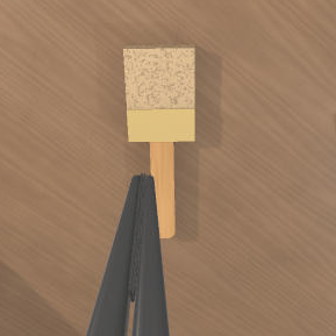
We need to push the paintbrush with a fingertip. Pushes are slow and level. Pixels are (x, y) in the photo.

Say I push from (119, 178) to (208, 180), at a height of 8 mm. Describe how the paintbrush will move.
It slides, and turns counterclockwise by about 35° (seen from above).
